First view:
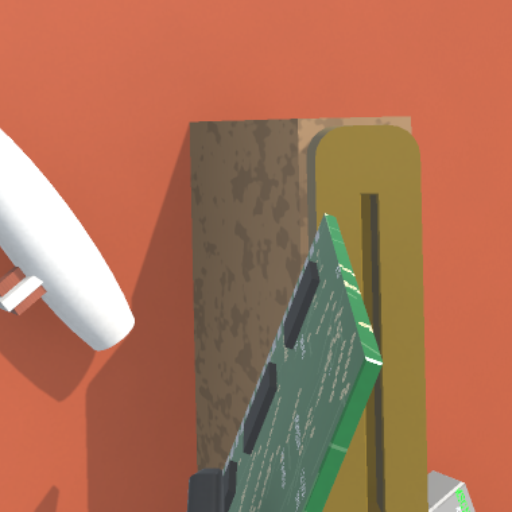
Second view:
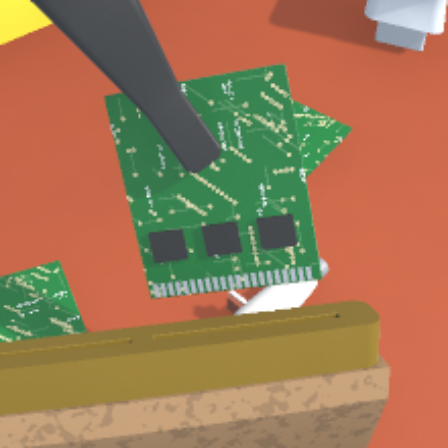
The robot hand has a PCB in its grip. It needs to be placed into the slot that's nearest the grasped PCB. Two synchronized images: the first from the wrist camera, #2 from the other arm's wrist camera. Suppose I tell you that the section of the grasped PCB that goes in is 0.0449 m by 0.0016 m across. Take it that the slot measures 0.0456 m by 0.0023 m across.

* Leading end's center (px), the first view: [270, 365]
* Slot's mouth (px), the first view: [372, 356]
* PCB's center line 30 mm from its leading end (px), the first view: [272, 467]
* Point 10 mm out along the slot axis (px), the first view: [385, 373]
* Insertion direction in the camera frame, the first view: [-0.07, 0.00, 1.00]
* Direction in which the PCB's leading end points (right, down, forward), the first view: [-0.01, -0.13, 0.99]
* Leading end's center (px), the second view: [234, 288]
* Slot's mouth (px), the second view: [247, 326]
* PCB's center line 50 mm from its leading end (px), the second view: [195, 95]
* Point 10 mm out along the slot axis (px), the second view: [246, 287]
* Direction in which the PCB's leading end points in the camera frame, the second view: [0.21, 0.92, 0.32]
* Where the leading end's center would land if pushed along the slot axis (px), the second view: [235, 303]
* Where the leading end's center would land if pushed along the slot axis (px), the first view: [268, 359]
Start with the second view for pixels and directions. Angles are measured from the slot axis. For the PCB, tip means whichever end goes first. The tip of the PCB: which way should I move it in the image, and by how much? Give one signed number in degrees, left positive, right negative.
8°
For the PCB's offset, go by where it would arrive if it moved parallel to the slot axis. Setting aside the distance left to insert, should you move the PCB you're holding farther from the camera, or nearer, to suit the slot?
Nearer
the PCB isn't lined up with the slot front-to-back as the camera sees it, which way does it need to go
forward, toward the camera
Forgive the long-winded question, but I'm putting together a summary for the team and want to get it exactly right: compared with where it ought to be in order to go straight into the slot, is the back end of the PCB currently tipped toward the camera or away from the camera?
Away
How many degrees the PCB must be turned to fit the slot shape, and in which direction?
22° counterclockwise
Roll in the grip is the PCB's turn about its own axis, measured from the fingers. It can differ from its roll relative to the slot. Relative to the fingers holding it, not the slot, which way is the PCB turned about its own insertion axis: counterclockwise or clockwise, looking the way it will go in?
Clockwise
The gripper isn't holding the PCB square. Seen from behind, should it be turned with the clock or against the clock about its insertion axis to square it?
It should be turned against the clock.
